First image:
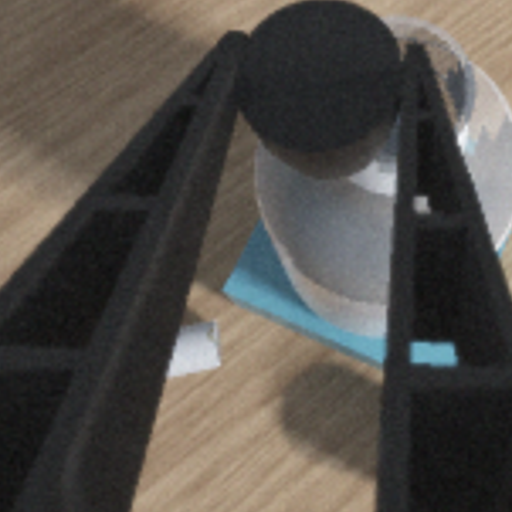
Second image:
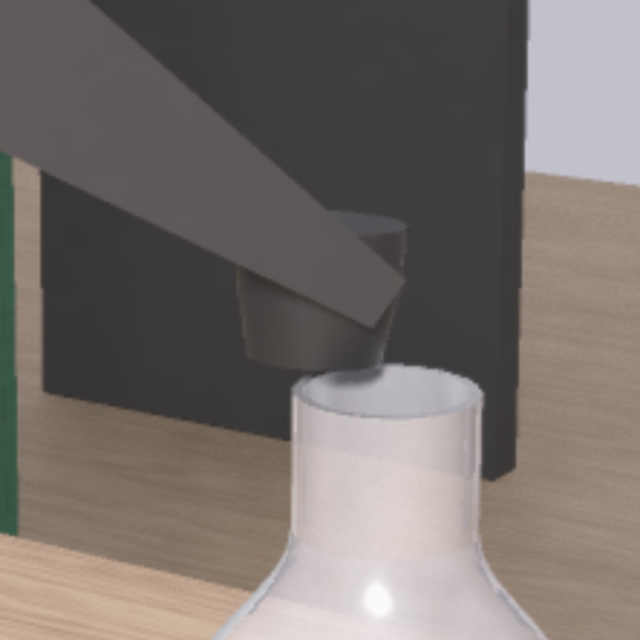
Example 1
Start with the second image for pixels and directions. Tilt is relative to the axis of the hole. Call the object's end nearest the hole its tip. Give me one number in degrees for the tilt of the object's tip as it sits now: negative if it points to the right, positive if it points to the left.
+2.4°

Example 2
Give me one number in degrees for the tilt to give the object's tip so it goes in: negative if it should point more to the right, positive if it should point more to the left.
-2.4°

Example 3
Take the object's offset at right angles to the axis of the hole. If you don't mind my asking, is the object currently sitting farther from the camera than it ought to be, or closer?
farther

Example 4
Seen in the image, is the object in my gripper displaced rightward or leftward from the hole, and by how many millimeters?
Leftward, 12.3 mm

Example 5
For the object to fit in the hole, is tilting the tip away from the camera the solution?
Yes
